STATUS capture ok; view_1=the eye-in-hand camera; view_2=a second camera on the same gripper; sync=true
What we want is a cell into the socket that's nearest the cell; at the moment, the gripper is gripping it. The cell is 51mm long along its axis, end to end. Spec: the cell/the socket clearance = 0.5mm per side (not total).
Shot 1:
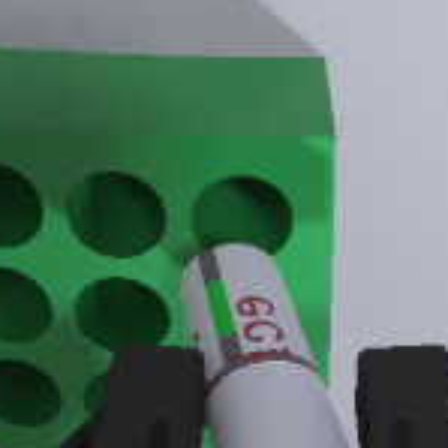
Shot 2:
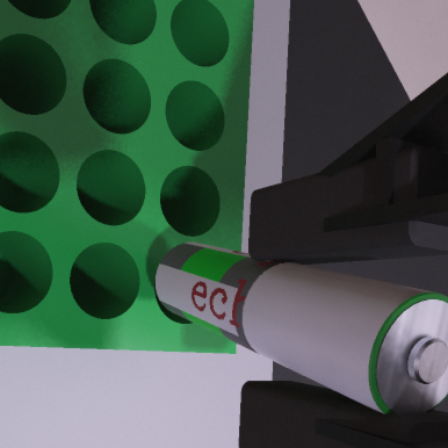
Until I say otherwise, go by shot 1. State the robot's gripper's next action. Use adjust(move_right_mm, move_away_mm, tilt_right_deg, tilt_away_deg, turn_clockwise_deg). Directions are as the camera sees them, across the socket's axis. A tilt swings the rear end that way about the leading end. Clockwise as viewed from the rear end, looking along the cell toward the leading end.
adjust(0.8, -5.8, -12, -1, 0)
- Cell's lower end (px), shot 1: [230, 283]
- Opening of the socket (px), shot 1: [241, 220]
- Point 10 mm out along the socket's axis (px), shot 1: [238, 253]
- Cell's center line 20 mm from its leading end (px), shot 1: [255, 367]
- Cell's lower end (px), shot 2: [187, 278]
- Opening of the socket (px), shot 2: [185, 288]
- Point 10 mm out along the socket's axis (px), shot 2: [213, 287]
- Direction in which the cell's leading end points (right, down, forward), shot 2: [-0.35, -0.17, 0.92]
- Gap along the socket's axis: 9 mm
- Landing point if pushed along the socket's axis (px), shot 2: [163, 279]
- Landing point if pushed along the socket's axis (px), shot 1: [233, 252]
